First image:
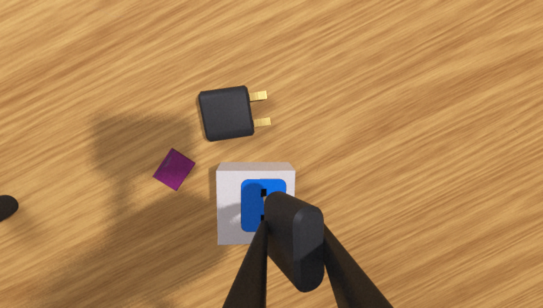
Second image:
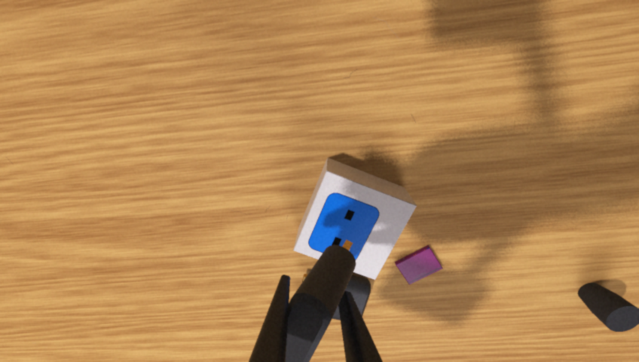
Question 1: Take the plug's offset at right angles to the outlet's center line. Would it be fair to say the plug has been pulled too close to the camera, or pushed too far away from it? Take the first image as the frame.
pulled
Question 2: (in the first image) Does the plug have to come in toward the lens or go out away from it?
out
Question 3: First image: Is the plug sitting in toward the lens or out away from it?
in
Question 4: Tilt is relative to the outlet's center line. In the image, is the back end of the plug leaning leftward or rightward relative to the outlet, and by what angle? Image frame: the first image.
Rightward, 19°
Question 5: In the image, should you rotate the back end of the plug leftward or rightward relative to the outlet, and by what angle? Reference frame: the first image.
Leftward, 19°
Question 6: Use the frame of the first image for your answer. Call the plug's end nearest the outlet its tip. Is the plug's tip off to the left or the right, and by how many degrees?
The left, 19°
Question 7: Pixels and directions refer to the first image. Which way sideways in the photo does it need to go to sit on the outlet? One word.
left
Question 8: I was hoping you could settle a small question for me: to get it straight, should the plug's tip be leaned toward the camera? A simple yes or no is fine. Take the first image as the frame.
Yes
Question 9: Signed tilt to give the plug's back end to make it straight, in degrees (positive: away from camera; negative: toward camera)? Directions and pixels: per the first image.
+5°
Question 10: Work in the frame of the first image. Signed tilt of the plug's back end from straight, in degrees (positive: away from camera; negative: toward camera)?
-5°
